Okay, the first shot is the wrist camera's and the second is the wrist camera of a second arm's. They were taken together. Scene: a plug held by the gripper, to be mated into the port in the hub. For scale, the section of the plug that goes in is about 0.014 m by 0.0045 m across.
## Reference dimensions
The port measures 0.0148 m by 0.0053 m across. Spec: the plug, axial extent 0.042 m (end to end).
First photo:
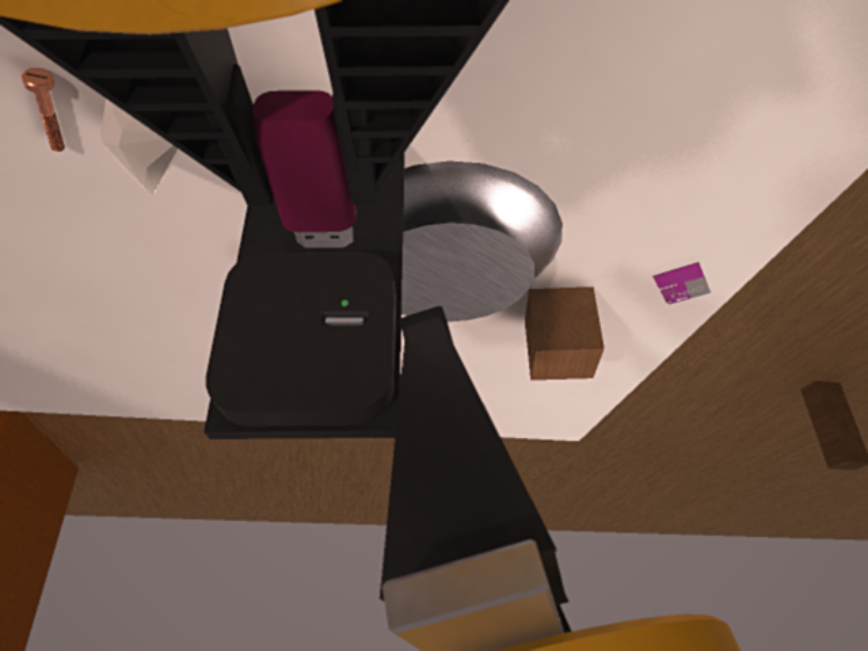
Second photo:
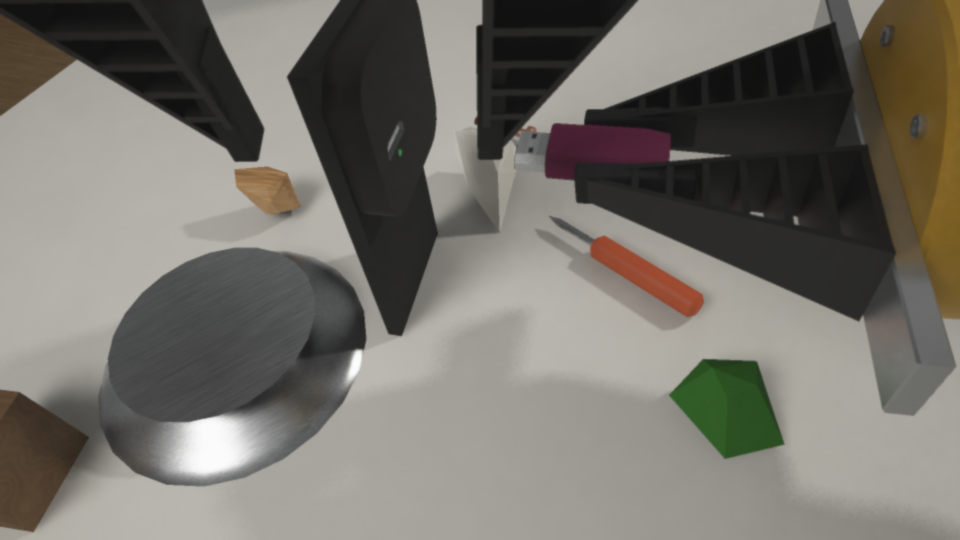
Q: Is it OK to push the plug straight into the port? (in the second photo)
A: Yes. It's lined up and straight, so guide it straight in.
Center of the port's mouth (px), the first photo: (343, 318)
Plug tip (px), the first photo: (325, 240)
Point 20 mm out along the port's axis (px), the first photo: (335, 281)
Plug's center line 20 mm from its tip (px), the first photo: (312, 184)
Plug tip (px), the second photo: (518, 147)
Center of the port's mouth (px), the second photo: (395, 138)
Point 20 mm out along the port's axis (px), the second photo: (459, 143)
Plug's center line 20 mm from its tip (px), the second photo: (587, 153)
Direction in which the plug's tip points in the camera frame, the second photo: [-0.97, -0.12, 0.20]
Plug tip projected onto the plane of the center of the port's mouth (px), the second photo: (395, 138)
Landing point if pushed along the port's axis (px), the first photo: (343, 318)
